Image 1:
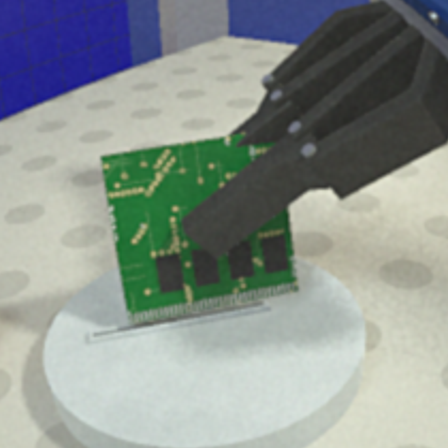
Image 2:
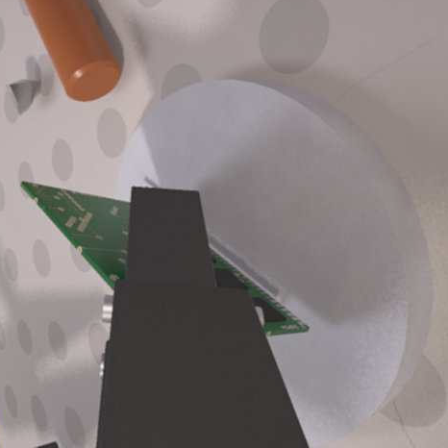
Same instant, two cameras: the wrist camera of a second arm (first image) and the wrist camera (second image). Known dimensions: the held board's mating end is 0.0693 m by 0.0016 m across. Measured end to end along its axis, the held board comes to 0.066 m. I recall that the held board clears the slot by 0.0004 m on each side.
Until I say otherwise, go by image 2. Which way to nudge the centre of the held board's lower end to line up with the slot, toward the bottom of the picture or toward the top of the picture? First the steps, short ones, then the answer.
Leading end at (223, 260), slot at (200, 233)
Gap along the axis ≈ 2.9 mm
Pushed straight in, it lands at (229, 259)
Its miss has a component of 32.2 px toward the bottom of the picture
Scale that way ≈ 2.87 px/mm
Offset = 32.2 / 2.87 = 11.2 mm
Answer: up
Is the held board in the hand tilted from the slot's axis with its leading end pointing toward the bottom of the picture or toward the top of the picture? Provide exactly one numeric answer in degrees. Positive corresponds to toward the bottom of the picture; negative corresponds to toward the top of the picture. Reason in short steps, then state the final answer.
Leading end at (223, 260)
50 mm back along its center line: (121, 251)
If it were straight, that would be at (104, 298)
The difference has a component of 40.9 px toward the top of the picture
At about 3.69 px/mm, that's 40.9 / 3.69 = 11.1 mm
Its rear end leans asin(11.1 / 50) = 13° that way, so its leading end points toward the bottom of the picture
Answer: 13
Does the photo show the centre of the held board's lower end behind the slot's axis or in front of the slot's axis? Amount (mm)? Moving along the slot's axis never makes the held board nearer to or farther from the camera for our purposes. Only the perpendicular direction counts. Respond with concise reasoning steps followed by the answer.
Image 2: leading end at (223, 260), slot at (200, 233)
Image 1: leading end at (214, 307), slot at (178, 318)
Let g be the gap along the axis, d the offset away from image 2's camera, and s the offset downward in image 2
s ≈ 11.2 mm
In image 2 it looks -5.0 mm out along the axis: 0.72 g + 0.69 d - 0.03 s = -5.0
In image 1 it looks 2.5 mm out along the axis: 0.81 g - 0.45 d - 0.38 s = 2.5
Solving: g = 2.9 mm, d = -9.8 mm
Answer: 9.8 mm in front
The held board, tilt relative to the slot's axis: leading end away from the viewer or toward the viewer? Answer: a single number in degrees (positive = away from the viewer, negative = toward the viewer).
13
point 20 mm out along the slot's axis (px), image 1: (173, 276)
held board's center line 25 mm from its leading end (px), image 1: (205, 246)
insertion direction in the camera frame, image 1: [-0.01, 0.83, 0.56]
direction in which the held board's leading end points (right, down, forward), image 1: [0.10, 0.95, 0.30]
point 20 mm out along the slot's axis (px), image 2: (160, 244)
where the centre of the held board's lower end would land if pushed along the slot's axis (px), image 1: (215, 313)
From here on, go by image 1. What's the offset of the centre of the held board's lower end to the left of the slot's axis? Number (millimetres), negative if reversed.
-14.8
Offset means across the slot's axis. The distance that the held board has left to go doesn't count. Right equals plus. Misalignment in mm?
14.8 mm
